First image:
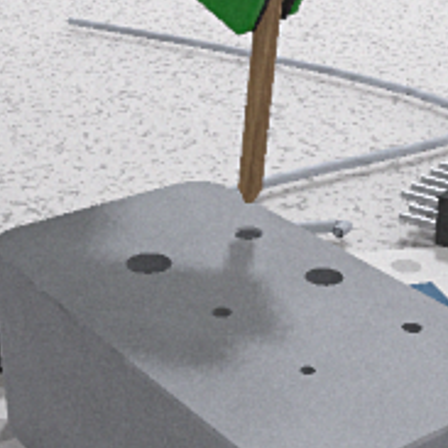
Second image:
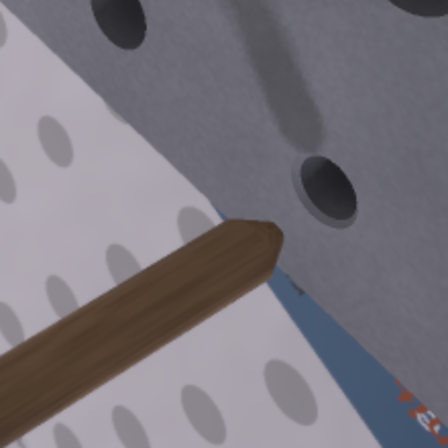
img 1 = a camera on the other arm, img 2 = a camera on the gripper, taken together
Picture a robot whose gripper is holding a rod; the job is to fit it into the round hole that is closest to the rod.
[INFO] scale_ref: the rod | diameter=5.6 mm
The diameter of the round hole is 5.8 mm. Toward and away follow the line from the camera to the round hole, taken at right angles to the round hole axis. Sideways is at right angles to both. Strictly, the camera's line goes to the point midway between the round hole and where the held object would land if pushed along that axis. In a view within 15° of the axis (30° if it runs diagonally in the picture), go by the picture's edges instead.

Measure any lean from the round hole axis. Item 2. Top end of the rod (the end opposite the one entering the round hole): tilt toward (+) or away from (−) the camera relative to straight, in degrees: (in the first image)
-5°
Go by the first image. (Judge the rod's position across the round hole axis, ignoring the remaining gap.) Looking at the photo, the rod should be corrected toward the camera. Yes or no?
Yes
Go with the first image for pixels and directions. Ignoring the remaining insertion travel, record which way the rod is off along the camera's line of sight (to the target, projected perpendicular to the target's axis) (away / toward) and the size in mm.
Away, 1.3 mm
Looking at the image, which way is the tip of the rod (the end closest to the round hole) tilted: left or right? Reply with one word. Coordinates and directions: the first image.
left
